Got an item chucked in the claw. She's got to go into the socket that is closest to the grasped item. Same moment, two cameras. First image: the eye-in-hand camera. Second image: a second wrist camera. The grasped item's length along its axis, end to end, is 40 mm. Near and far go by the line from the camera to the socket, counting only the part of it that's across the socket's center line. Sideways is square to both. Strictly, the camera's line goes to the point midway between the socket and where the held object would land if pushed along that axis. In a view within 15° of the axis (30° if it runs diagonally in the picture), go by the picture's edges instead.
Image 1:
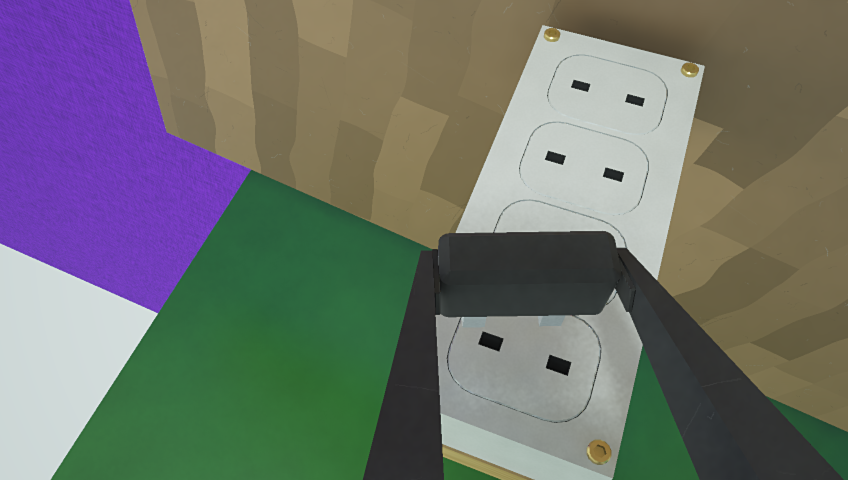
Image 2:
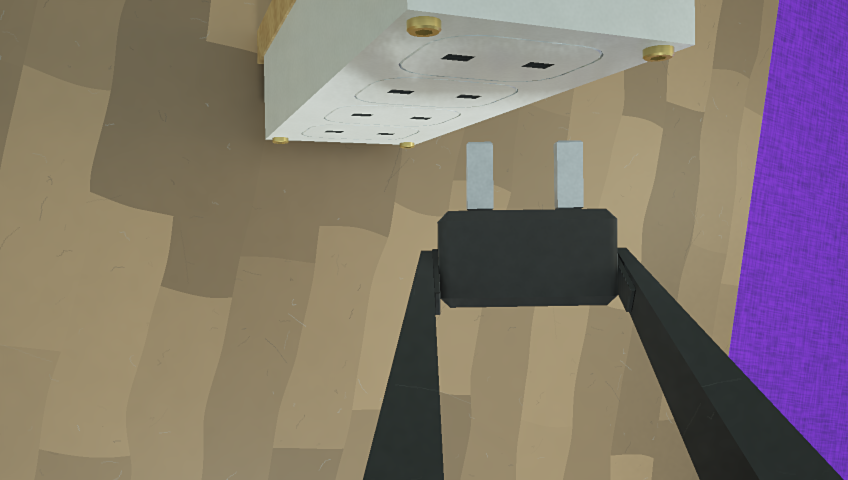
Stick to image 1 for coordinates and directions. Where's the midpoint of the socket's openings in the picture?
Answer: (524,353)

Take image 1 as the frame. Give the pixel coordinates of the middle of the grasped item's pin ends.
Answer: (511,321)

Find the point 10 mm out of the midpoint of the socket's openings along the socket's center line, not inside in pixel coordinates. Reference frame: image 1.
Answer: (528,341)

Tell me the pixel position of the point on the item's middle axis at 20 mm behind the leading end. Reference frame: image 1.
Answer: (519,290)

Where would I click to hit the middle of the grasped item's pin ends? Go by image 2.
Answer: (523,141)

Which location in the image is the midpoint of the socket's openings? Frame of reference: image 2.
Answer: (498,61)

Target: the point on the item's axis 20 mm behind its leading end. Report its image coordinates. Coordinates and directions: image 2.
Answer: (524,222)

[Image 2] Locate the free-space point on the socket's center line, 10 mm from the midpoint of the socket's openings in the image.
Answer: (499,103)

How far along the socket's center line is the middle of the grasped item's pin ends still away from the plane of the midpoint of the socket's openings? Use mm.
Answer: 19.1 mm

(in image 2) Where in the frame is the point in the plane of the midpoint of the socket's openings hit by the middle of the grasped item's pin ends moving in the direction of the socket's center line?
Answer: (522,64)

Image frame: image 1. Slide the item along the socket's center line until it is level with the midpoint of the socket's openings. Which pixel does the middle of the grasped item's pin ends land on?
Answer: (504,345)

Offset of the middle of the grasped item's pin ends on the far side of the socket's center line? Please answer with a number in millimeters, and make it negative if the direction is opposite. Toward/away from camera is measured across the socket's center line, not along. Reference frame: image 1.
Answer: 0.2

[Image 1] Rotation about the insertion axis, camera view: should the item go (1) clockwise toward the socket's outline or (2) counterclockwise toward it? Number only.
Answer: 1
